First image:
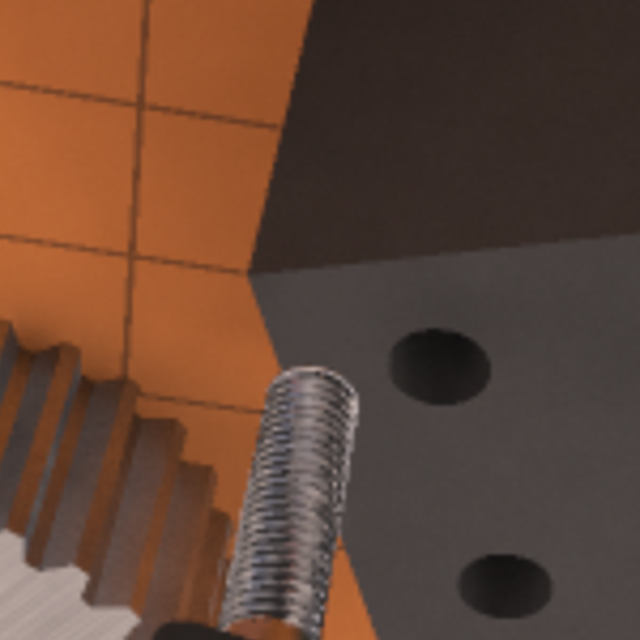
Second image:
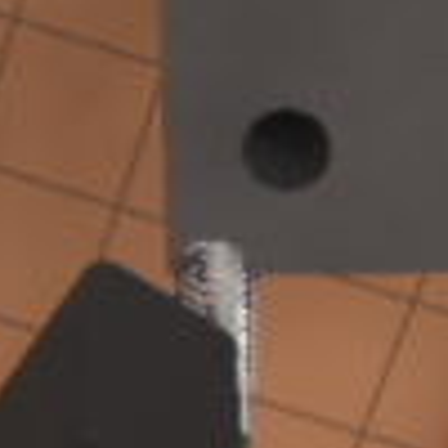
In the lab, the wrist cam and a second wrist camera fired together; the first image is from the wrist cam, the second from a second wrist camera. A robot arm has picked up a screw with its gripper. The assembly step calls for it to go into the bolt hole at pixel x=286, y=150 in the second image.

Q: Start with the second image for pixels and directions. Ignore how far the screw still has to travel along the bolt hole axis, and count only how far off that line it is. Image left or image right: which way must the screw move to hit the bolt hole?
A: Image right

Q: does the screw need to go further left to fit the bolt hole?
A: no

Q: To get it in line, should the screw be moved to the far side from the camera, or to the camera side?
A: To the camera side, 5.8 mm.

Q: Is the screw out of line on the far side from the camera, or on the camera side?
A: On the far side from the camera, 5.8 mm.

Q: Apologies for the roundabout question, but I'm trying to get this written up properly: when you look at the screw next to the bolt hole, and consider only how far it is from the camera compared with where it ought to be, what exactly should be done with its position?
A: Move it closer to the camera
